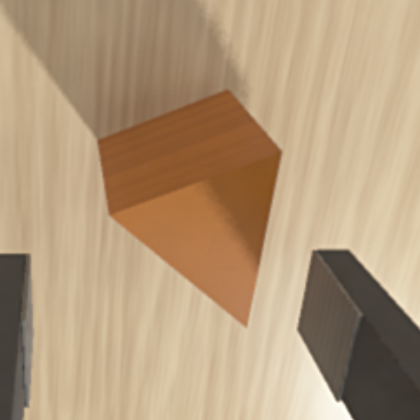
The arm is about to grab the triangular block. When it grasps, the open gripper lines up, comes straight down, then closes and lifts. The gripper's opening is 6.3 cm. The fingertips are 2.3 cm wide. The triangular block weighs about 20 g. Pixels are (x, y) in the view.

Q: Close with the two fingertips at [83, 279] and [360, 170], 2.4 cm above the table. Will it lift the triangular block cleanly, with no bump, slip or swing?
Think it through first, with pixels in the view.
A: Way in: clear.
The fingers overlap it by 1.4 cm from their tips.
Width at the pads: 2.5 cm
Once gripped, the pads press on it about 25° from head-on.
Weight: about 20 g
Center of mass: [192, 191], 0.7 cm horizontally from the middle of where it's gripped
The pads can hold that.
Answer: Yes
